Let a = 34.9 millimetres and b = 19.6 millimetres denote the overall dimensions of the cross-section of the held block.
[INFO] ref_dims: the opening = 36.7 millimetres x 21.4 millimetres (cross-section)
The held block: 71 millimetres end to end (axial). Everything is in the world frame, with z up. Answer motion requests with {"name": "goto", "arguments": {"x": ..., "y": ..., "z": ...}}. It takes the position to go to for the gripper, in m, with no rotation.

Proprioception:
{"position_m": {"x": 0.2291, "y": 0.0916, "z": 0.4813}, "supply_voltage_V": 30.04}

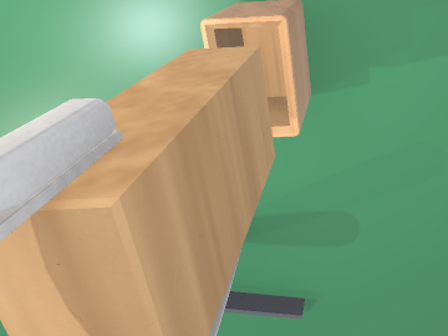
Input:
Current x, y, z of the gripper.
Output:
{"x": 0.2291, "y": 0.0916, "z": 0.4813}

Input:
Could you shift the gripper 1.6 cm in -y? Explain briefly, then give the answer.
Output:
Now at {"x": 0.2291, "y": 0.0916, "z": 0.4813}
Move by {"x": 0.0000, "y": -0.0160, "z": 0.0000}
x: 0.2291 + 0.0000 = 0.2291
y: 0.0916 - 0.0160 = 0.0756
z: 0.4813 + 0.0000 = 0.4813
Answer: {"name": "goto", "arguments": {"x": 0.2291, "y": 0.0756, "z": 0.4813}}

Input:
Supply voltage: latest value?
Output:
30.04 V
